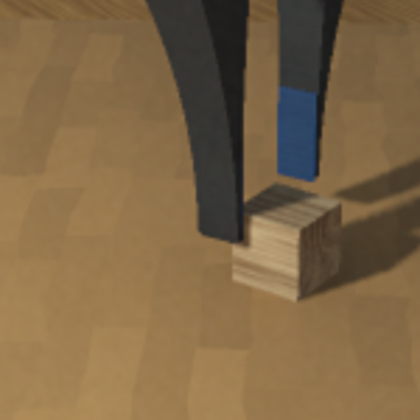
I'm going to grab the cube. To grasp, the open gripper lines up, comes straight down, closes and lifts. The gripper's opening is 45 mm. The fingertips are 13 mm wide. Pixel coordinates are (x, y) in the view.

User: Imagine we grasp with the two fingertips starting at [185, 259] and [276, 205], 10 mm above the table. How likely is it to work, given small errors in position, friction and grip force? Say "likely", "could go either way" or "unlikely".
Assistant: could go either way
